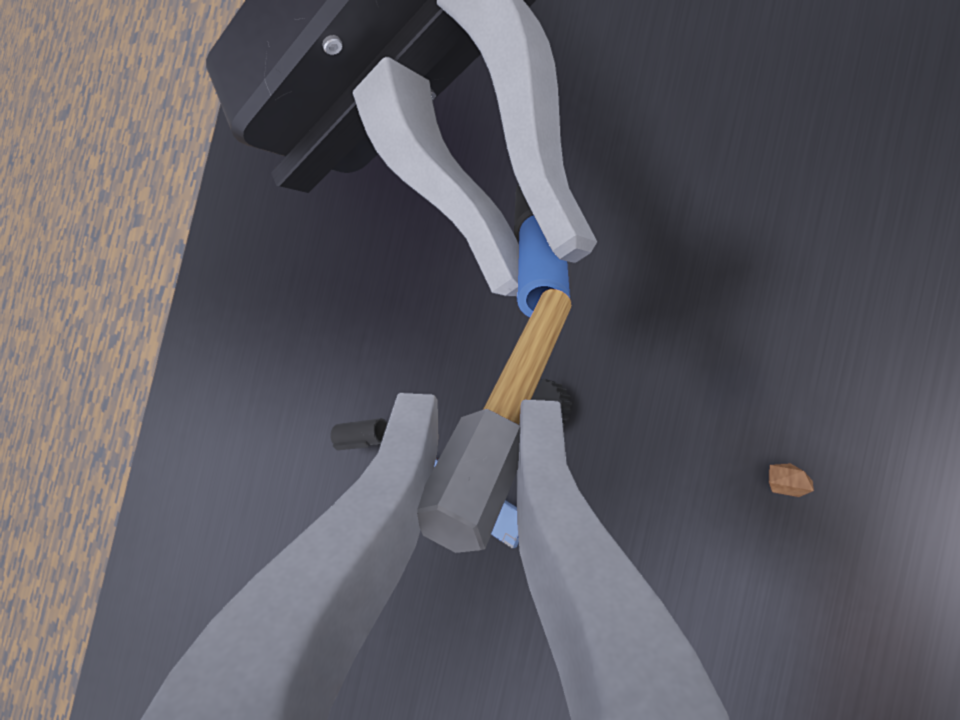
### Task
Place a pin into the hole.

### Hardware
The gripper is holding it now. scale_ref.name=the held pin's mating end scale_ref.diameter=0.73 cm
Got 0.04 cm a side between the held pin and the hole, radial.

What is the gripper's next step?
Swing the pin's tail end 18° right, pivoting on its tip. Move the pin 2.7 mm left. Then guide it straight in.
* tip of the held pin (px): (555, 302)
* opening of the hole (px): (543, 300)
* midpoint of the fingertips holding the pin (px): (478, 422)
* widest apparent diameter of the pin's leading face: 32 px
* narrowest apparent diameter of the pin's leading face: 24 px
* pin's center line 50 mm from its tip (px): (474, 474)
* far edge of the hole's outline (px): (544, 313)
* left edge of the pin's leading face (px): (540, 300)
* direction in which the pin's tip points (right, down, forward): [0.36, -0.65, 0.67]
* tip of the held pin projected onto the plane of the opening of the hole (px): (555, 298)
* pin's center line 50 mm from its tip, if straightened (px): (564, 490)
